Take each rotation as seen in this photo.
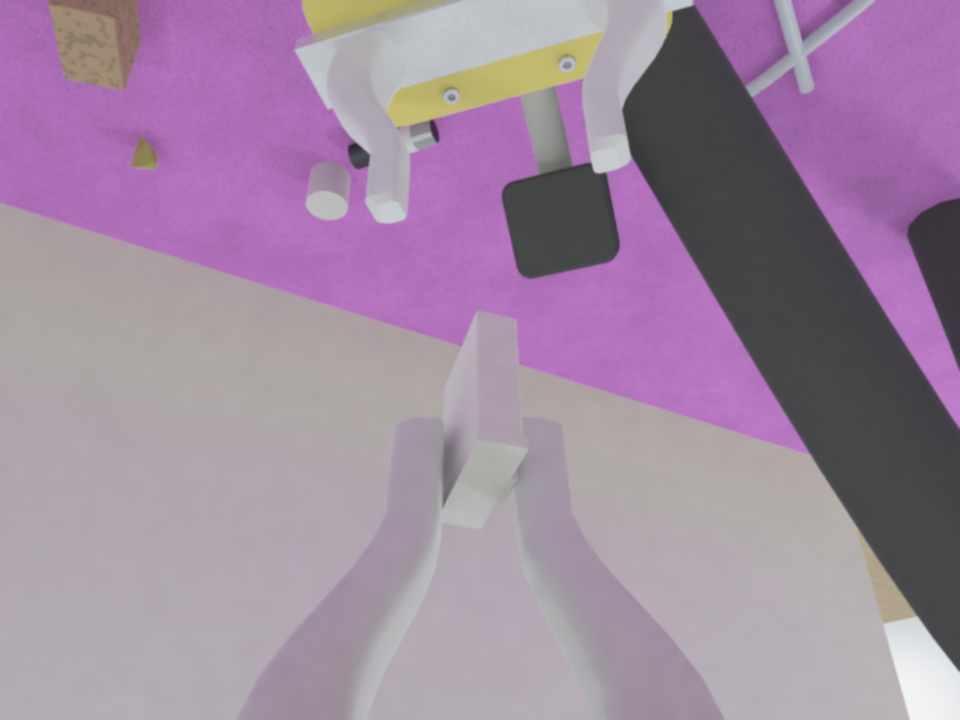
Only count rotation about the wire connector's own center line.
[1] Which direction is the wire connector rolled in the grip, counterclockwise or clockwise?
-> clockwise
